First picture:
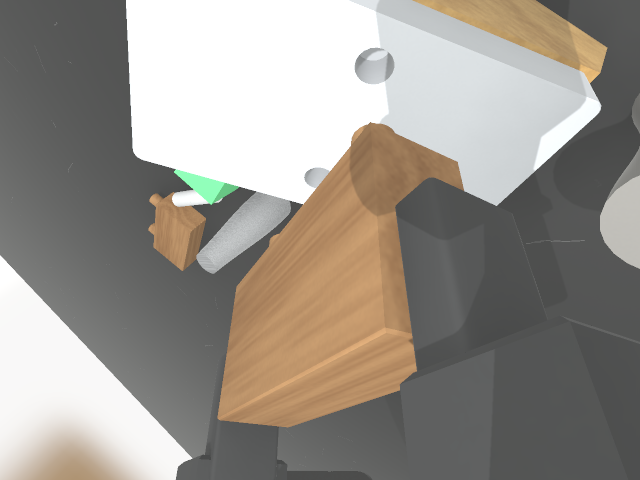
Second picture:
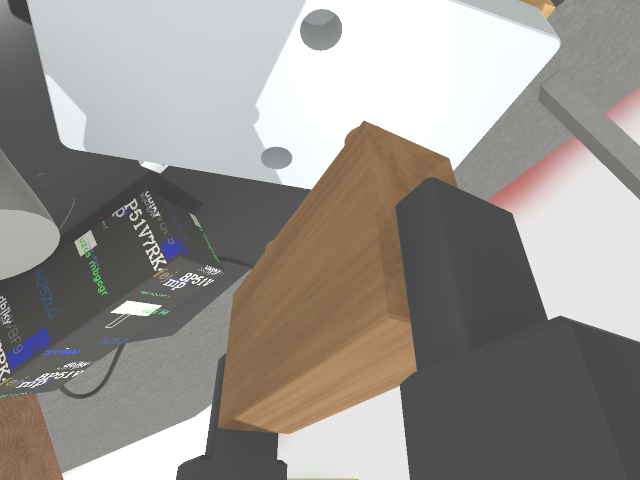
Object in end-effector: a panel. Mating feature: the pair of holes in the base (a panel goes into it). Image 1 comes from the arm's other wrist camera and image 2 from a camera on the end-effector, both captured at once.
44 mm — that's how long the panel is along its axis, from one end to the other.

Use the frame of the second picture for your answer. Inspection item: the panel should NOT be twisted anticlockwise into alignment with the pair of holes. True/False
False
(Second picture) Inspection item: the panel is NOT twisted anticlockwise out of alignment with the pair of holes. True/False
True
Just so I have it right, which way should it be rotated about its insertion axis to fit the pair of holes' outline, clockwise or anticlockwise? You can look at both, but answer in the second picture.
Anticlockwise
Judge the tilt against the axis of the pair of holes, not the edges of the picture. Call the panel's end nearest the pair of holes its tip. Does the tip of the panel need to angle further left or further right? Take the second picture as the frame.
Further left
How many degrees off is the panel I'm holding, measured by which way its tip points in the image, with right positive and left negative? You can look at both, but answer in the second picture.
2.9°
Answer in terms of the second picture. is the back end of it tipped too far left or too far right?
left
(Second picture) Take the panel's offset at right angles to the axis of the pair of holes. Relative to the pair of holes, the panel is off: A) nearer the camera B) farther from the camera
B
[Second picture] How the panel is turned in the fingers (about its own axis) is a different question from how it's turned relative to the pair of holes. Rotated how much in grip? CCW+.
+2.0°
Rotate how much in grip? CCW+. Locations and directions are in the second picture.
-2.0°
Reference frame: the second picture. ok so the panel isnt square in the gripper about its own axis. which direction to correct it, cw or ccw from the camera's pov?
cw
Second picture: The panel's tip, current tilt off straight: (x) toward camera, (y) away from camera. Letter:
y
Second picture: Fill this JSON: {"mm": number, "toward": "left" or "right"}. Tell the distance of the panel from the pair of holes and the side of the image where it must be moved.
{"mm": 3.7, "toward": "left"}
